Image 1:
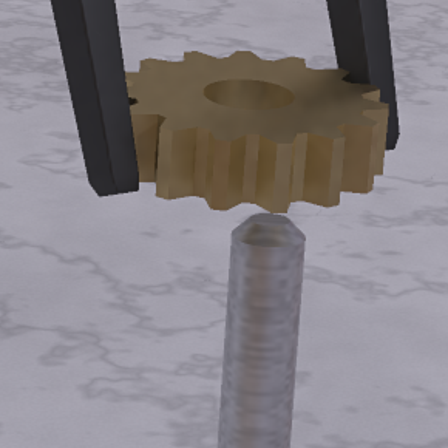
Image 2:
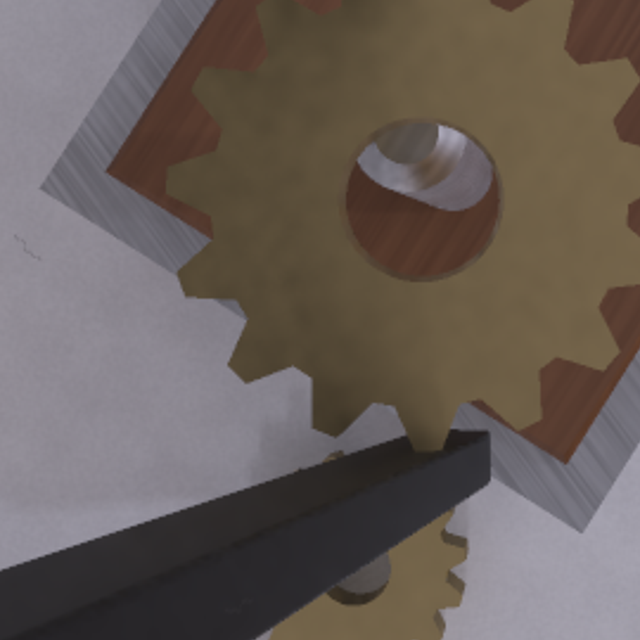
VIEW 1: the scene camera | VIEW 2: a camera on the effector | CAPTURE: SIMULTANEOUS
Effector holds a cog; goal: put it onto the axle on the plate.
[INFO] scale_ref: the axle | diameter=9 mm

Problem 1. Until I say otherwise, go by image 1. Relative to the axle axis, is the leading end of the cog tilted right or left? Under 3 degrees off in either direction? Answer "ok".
ok

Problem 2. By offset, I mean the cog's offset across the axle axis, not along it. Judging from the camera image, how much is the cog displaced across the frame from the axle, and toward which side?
3.5 mm toward the left

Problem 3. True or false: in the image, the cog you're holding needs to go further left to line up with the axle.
False

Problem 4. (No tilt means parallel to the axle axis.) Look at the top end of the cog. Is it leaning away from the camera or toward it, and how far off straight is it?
Toward the camera, 4.1 degrees

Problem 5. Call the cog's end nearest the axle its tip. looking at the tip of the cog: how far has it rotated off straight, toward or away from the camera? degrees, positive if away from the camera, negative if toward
+4.1°

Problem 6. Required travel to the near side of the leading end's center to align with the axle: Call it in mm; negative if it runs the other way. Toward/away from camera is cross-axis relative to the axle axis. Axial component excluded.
-4.6
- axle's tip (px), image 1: [269, 219]
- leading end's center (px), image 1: [243, 160]
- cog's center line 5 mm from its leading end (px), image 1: [246, 120]
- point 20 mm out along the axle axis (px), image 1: [280, 58]
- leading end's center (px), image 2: [423, 199]
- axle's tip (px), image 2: [406, 132]
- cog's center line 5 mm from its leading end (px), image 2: [422, 199]
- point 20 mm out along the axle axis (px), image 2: [377, 107]
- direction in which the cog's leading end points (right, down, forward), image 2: [-0.07, 0.01, 1.00]
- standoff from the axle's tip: 8.5 mm
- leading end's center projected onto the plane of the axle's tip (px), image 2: [432, 203]
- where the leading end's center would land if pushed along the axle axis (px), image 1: [239, 229]

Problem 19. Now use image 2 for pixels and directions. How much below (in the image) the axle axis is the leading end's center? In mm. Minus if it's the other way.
5.4

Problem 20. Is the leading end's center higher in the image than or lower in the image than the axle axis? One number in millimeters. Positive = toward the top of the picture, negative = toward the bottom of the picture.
-5.4
